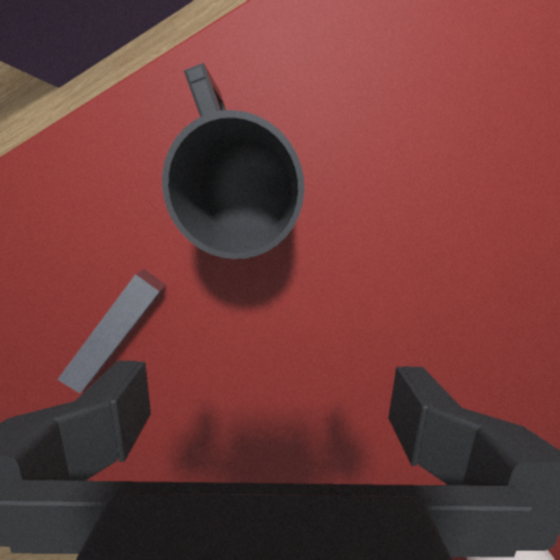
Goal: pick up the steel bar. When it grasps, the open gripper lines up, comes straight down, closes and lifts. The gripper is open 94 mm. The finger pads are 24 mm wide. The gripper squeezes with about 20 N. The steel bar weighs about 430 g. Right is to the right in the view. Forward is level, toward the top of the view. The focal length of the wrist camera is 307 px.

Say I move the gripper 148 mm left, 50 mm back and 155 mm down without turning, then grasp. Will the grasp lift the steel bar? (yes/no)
yes

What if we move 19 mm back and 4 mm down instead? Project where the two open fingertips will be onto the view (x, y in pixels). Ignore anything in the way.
[158, 421] and [382, 425]

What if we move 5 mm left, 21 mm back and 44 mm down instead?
[175, 370] and [348, 374]

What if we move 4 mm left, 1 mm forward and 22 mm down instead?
[159, 354] and [365, 358]

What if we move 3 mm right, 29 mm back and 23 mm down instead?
[181, 408] and [374, 412]

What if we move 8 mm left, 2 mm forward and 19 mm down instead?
[146, 357] and [359, 361]

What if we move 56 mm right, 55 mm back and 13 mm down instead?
[291, 469] and [485, 471]

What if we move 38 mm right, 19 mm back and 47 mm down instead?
[255, 364] and [424, 367]
